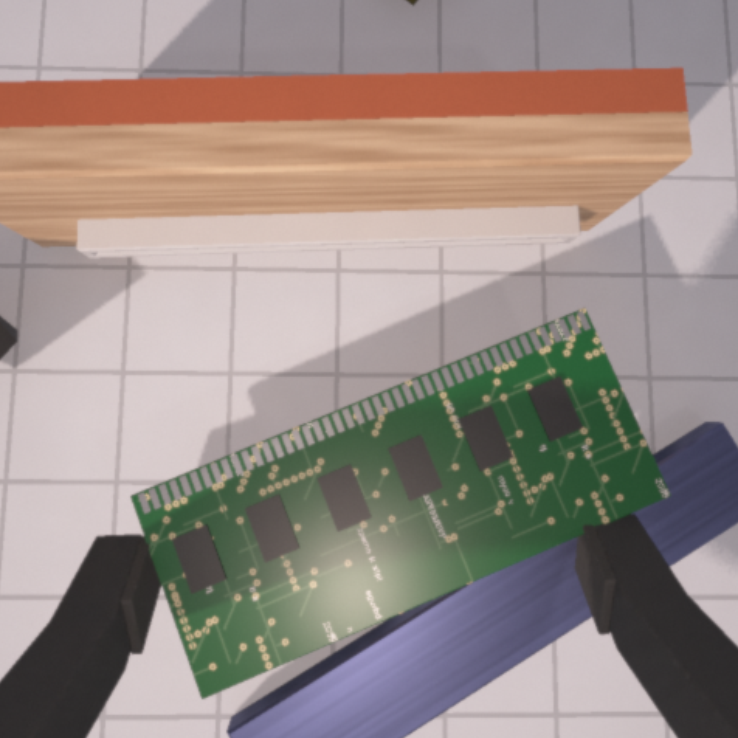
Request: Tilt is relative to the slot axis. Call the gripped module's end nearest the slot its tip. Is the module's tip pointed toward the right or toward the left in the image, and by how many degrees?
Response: Toward the left, 20°

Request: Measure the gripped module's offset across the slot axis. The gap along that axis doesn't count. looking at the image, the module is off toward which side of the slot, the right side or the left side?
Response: the right side

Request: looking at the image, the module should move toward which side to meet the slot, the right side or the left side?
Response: the left side

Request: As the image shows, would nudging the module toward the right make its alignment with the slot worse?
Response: Yes

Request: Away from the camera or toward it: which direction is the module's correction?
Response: Away from the camera.

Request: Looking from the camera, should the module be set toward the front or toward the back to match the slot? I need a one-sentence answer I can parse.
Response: It should be set toward the back.

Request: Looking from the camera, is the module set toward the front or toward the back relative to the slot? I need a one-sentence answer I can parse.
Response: It is set toward the front.
